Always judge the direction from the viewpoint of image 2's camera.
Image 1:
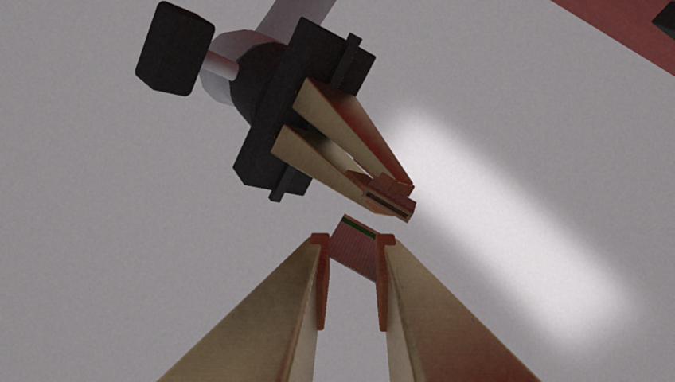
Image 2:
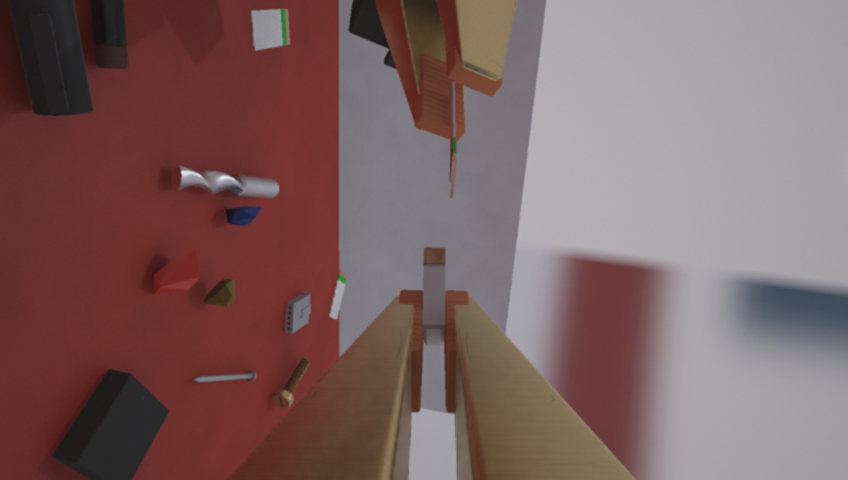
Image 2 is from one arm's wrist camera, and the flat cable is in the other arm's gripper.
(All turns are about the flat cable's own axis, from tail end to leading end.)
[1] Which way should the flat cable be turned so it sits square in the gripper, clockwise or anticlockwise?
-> Clockwise

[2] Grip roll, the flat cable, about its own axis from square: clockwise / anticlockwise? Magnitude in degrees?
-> Anticlockwise, 27°

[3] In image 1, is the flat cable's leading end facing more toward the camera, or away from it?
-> Away
